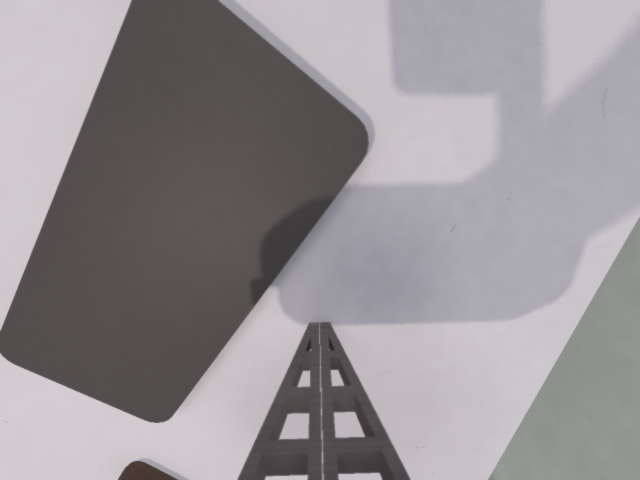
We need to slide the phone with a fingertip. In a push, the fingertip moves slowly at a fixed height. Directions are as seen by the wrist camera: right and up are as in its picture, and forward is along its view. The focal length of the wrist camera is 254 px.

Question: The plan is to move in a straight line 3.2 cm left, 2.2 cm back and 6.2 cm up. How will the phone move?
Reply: It slides, and turns counterclockwise by about 25° (seen from above).
